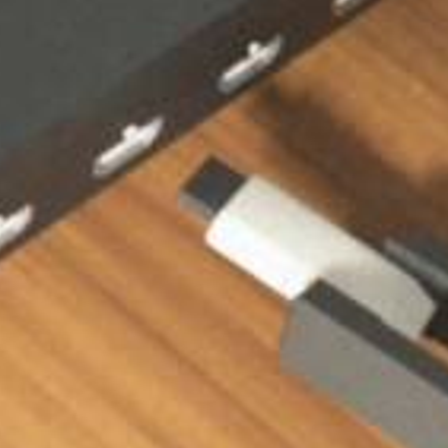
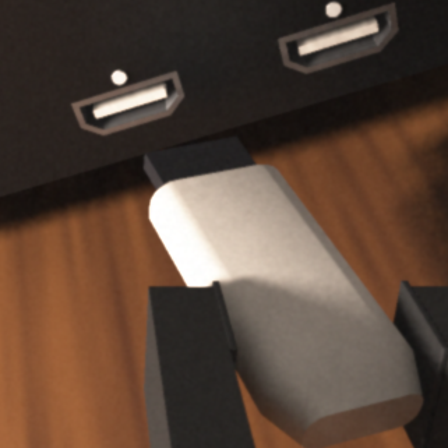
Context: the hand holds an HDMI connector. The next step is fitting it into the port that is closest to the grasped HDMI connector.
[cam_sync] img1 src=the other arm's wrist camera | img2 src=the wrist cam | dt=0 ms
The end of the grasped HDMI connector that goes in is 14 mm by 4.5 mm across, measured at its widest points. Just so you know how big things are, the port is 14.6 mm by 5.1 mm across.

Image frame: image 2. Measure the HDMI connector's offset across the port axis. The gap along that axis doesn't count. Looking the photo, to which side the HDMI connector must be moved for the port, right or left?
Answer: Left
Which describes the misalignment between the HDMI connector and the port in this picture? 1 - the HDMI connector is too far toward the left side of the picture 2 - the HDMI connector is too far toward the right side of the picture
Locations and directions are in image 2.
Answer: 2
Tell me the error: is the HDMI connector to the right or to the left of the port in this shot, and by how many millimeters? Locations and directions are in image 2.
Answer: To the right, 8 millimeters
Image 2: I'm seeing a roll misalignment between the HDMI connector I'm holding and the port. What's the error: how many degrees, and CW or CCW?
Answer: 20° CW
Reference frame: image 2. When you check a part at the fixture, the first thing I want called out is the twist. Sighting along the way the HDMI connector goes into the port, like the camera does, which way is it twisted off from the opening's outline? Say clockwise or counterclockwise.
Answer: clockwise
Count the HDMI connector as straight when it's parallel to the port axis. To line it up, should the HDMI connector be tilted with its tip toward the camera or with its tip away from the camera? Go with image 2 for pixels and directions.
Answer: Tilt it 5° with its tip away from the camera.
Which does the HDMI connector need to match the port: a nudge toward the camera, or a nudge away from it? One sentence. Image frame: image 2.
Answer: It needs a nudge toward the camera.
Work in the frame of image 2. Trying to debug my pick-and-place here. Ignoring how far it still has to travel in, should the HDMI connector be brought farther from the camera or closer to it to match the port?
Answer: Closer
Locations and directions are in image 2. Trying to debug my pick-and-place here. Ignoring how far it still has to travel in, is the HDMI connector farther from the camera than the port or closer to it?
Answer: Farther
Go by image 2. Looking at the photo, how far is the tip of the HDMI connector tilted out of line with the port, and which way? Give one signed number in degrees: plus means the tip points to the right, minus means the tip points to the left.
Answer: -17°
